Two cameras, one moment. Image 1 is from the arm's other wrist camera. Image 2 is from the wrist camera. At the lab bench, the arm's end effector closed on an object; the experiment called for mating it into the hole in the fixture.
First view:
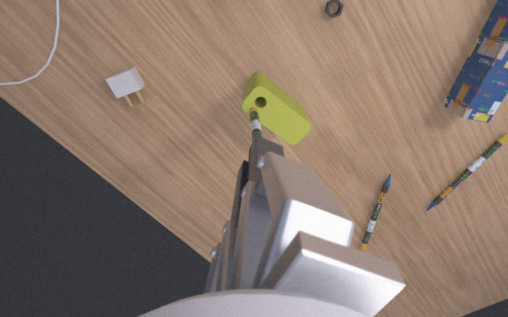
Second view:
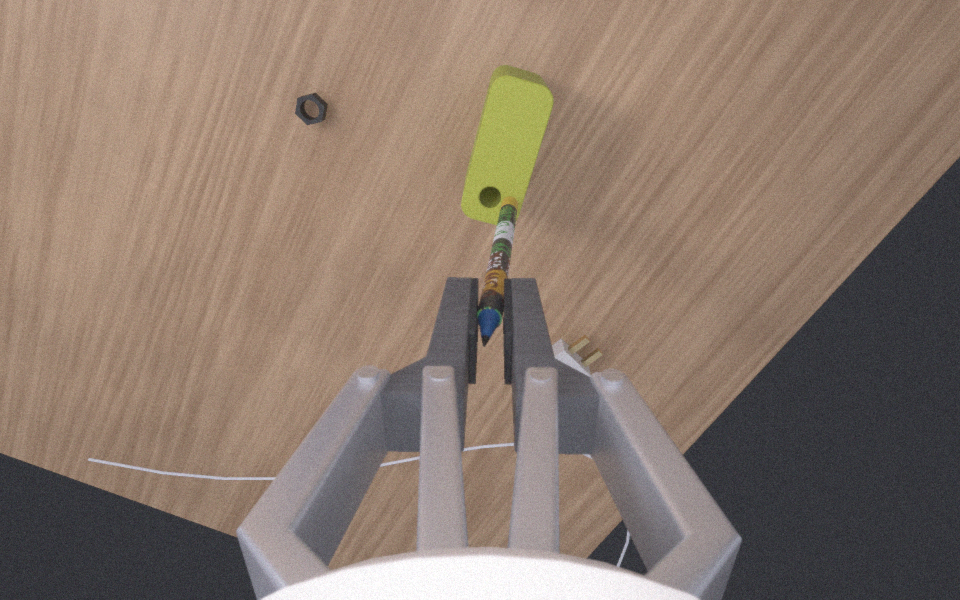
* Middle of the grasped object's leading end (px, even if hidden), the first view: [253, 110]
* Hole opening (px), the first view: [260, 102]
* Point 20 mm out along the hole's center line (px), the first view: [261, 111]
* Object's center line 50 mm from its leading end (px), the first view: [256, 132]
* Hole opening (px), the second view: [490, 197]
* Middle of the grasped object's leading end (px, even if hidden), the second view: [510, 203]
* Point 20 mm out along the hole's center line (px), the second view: [489, 212]
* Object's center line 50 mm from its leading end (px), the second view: [502, 246]
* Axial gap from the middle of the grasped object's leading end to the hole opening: 0 mm
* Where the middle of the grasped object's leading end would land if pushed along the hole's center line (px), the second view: [510, 203]
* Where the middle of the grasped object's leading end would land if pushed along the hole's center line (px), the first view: [253, 110]

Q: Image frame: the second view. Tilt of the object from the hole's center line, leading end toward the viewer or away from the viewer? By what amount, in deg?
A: 0°

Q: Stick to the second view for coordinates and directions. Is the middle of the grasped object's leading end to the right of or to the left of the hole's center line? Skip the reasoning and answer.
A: Right

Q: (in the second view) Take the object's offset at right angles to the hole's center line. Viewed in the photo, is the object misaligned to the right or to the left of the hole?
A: Right

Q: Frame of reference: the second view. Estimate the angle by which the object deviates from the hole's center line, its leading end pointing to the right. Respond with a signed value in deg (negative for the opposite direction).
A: 5

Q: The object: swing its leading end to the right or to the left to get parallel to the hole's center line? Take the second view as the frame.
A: Left

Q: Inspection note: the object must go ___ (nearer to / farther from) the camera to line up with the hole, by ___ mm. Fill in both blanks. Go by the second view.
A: Nearer to, 3 mm

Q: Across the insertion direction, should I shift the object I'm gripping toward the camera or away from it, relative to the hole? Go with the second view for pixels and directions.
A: I should shift it toward the camera.
